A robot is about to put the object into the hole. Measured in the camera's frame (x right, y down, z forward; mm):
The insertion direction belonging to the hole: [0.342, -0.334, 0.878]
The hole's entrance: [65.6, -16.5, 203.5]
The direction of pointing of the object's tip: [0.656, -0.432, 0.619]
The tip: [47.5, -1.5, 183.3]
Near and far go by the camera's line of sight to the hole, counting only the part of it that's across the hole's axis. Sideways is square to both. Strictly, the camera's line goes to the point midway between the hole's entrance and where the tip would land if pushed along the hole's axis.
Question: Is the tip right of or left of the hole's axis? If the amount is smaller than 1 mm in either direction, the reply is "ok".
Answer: left

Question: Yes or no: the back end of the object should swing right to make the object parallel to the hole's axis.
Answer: yes

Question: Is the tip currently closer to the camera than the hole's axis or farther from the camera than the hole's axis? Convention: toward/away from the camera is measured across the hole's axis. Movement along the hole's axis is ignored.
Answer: farther

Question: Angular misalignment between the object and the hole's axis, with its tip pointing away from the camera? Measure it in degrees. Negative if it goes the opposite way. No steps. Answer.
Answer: -14.8
